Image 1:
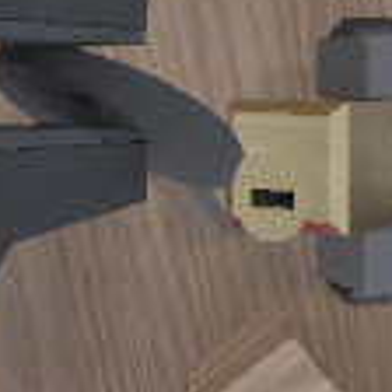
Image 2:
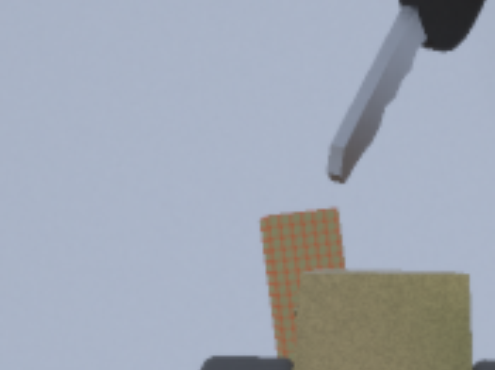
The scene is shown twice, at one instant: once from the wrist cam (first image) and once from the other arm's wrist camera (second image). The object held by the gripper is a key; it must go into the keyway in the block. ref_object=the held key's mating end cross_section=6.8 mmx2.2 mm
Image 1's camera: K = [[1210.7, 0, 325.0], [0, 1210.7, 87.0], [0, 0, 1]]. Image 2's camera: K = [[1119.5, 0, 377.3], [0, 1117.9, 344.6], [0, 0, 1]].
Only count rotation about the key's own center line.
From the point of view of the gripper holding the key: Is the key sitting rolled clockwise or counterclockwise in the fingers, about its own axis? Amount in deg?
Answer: 17 deg clockwise

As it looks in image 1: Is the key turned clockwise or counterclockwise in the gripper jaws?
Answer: clockwise

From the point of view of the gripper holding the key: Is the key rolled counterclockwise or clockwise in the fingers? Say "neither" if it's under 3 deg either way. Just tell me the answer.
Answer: clockwise
